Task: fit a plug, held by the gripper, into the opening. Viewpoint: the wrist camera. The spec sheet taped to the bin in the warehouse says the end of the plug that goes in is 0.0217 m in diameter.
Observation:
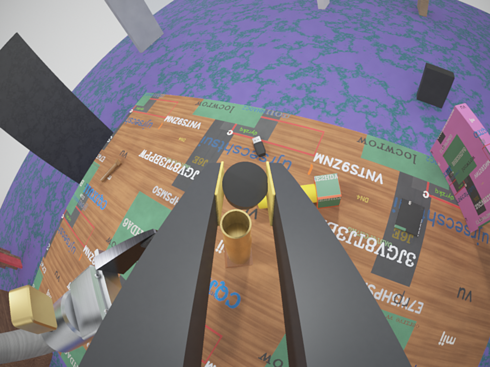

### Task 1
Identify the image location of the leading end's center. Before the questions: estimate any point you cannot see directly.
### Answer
[242, 195]
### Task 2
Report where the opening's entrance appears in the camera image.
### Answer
[235, 223]
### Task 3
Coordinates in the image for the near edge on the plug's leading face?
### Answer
[243, 209]
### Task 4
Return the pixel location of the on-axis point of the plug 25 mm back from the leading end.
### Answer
[245, 185]
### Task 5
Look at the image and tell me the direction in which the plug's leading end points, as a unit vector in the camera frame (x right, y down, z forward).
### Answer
[-0.06, 0.25, 0.97]
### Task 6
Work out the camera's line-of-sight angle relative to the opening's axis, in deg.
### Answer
19°
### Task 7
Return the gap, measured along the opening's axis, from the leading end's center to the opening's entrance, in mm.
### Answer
44.7 mm
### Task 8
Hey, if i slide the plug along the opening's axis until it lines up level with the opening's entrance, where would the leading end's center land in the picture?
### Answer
[243, 220]
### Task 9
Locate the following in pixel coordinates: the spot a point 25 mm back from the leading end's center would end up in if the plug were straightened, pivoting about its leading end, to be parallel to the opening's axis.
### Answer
[242, 174]
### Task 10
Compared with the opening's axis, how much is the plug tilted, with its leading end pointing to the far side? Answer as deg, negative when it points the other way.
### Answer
15
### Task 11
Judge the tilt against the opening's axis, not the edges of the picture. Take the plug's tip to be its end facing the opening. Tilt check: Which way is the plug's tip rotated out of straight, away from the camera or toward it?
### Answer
The tip is rotated 15° away from the camera.
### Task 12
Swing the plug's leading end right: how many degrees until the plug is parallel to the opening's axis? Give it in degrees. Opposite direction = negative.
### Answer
2
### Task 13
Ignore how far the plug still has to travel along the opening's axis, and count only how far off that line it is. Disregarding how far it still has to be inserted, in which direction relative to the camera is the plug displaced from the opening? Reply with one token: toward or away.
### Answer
away
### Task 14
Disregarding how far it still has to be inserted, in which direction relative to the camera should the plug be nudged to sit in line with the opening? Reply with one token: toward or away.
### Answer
toward
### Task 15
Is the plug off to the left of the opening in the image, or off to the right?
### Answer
It's off to the right.
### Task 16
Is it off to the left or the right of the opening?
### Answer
right
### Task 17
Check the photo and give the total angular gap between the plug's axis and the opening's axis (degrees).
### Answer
15°
